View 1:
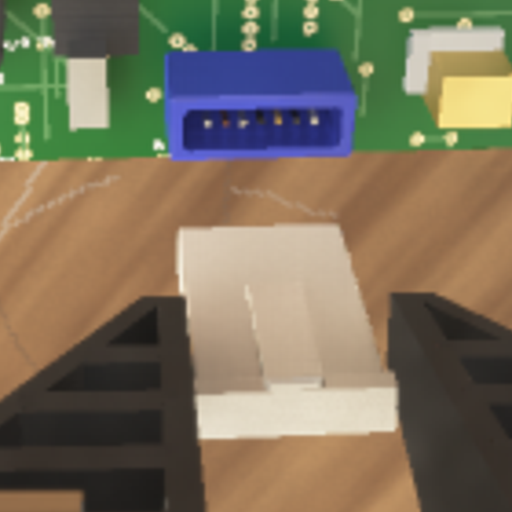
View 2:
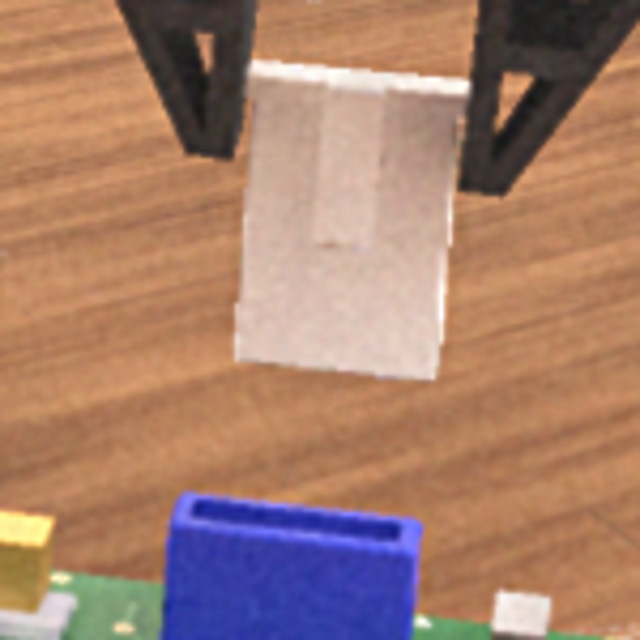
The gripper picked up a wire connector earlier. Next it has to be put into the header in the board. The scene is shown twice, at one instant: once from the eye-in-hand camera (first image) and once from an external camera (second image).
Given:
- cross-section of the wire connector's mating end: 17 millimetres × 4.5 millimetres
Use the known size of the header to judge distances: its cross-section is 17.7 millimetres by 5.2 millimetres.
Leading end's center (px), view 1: (257, 242)
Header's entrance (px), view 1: (263, 129)
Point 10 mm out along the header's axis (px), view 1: (275, 178)
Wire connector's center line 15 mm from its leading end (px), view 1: (277, 336)
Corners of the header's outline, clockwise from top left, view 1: (183, 110), (343, 106), (340, 147), (183, 151)
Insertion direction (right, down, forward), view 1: [-0.07, -0.42, 0.90]
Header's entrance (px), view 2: (295, 520)
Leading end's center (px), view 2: (335, 365)
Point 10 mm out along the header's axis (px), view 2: (304, 408)
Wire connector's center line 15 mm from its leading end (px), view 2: (349, 195)
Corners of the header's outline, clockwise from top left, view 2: (195, 498), (404, 522), (399, 543), (187, 518)
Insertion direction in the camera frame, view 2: [-0.04, 0.96, 0.27]
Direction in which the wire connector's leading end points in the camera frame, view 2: [-0.04, 0.96, 0.27]
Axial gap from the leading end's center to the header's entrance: 0.0120 m
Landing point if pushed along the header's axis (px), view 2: (325, 497)
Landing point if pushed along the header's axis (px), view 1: (244, 180)
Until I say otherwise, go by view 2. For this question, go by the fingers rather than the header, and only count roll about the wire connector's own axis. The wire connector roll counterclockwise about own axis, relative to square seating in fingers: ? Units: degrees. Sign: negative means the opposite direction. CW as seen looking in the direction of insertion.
-0.5
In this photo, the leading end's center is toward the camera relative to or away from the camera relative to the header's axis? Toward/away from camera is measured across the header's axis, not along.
Away
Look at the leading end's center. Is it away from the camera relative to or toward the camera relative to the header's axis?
Away
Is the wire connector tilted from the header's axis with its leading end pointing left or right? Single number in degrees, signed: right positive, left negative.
0.0
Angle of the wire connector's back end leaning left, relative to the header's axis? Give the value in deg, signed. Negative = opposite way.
0.0
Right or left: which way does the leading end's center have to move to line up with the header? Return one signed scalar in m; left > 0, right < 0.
+0.0023
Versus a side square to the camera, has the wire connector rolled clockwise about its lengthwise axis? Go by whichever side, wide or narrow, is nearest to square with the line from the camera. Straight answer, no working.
Yes
